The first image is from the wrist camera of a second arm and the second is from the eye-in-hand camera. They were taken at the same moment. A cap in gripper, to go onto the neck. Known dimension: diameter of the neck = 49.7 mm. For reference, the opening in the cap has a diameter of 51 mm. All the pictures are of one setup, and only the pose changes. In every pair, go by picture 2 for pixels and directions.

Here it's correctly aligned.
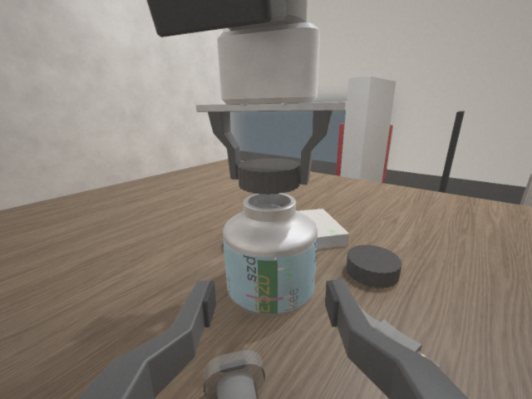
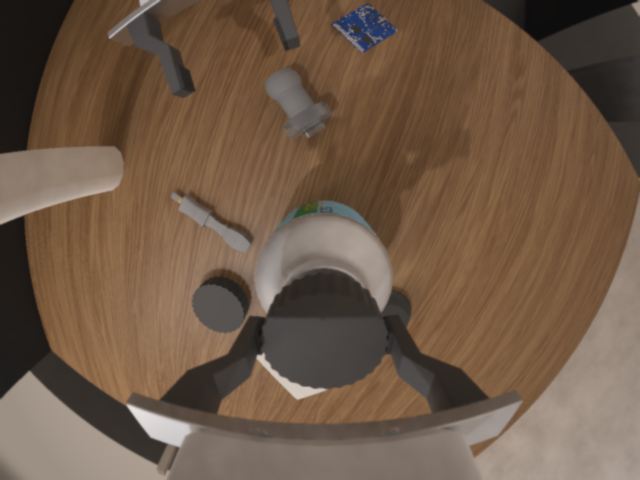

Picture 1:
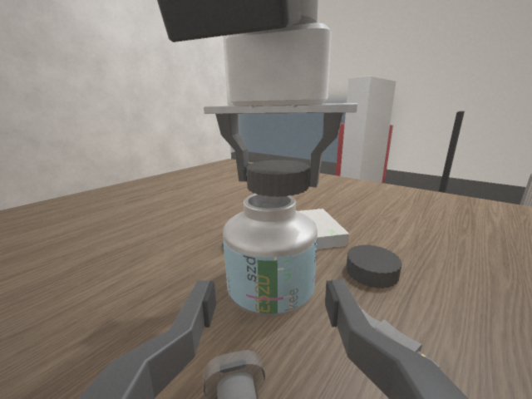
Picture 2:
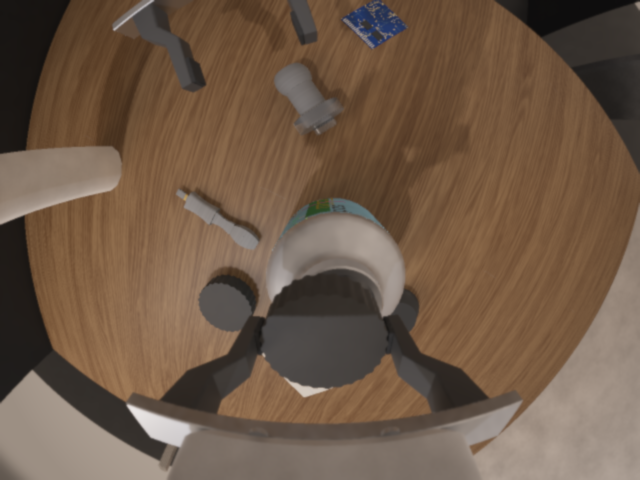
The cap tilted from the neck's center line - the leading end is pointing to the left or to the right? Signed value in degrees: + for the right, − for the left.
0

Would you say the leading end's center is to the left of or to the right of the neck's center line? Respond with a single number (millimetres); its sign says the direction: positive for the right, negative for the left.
-8.3
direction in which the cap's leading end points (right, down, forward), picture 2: [0.01, -0.30, 0.95]

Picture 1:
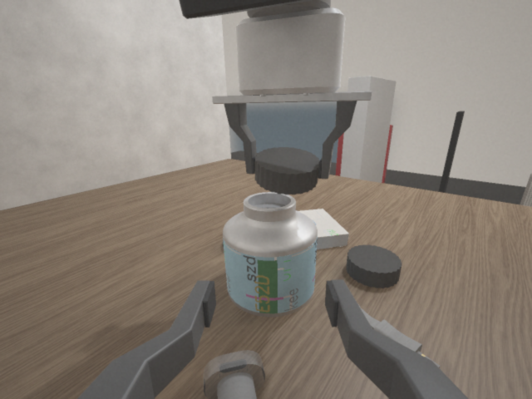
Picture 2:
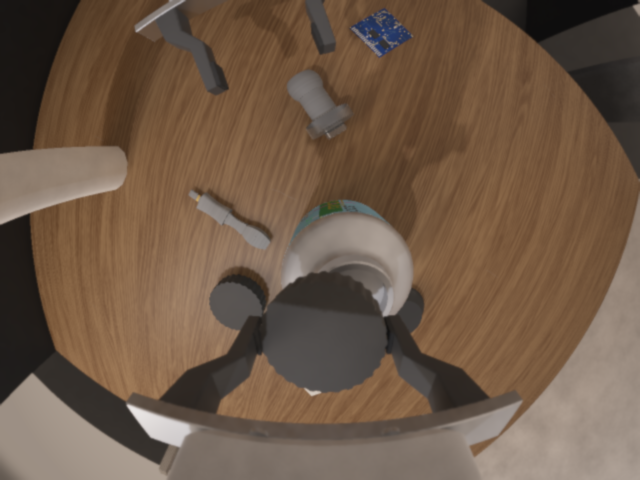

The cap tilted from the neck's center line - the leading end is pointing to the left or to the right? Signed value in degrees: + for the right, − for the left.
6

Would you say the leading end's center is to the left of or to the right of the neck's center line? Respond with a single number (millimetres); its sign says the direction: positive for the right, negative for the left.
-15.6
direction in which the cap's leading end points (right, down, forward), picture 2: [0.14, -0.09, 0.99]

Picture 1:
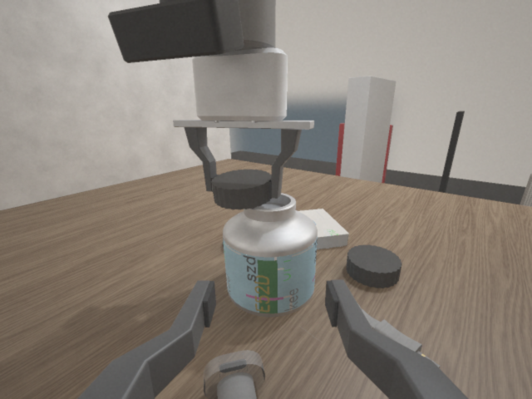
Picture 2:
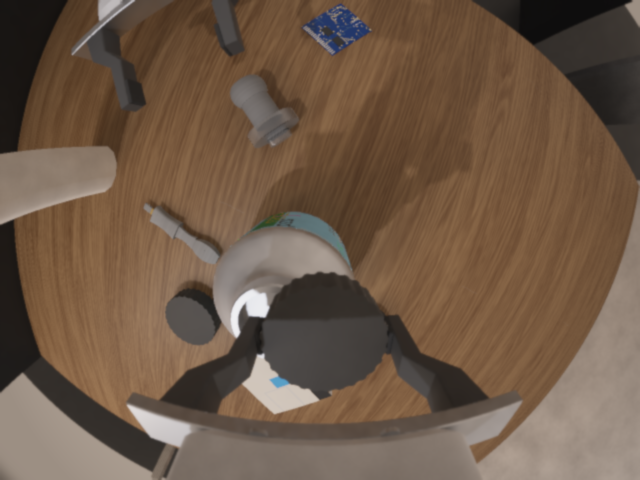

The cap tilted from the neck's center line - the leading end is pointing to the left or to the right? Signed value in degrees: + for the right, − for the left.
0

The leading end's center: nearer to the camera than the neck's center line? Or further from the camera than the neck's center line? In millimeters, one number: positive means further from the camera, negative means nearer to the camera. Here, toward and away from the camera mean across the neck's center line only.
-7.5

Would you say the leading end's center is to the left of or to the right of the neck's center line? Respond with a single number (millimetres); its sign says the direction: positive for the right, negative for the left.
24.0
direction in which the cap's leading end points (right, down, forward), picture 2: [-0.01, -0.17, 0.98]

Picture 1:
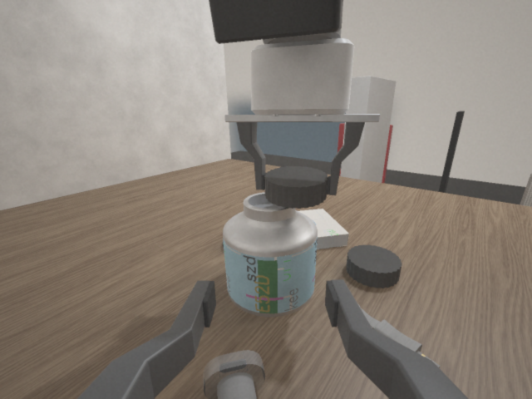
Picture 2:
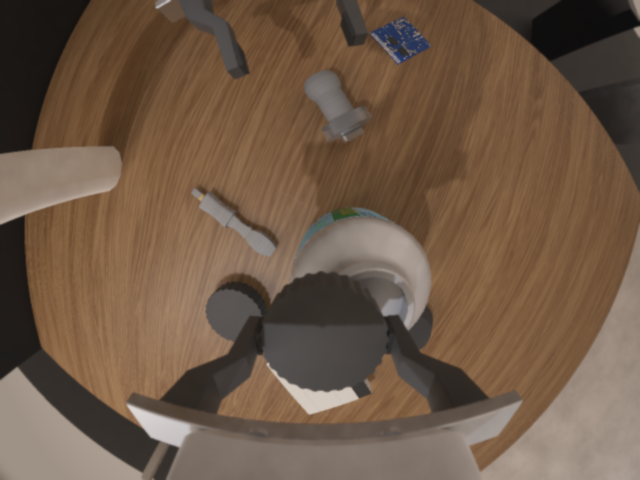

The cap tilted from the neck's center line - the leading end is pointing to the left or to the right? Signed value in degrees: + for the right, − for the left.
0

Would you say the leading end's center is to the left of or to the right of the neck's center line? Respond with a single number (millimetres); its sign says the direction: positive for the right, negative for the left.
-24.2
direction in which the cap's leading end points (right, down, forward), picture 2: [0.03, -0.14, 0.99]

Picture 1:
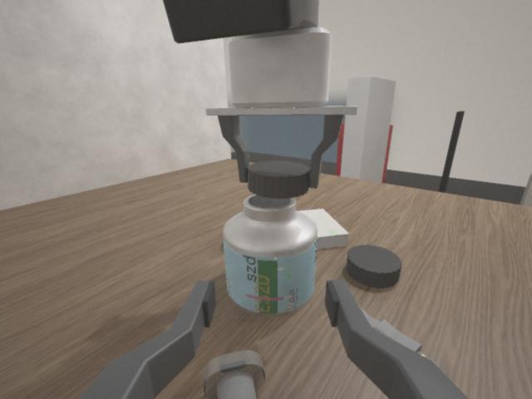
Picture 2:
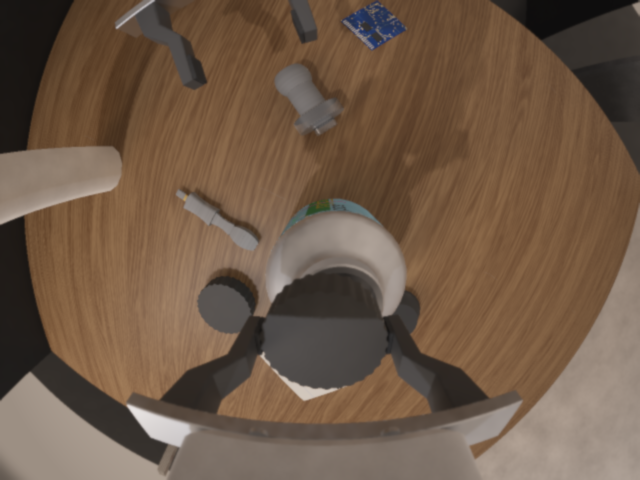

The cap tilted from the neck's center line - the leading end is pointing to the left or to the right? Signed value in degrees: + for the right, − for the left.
2

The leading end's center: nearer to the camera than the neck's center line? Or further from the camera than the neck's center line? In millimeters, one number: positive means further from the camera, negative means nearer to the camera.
1.6

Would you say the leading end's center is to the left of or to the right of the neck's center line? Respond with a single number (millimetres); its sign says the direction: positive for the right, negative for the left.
-8.0
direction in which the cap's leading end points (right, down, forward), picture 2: [0.05, -0.26, 0.96]
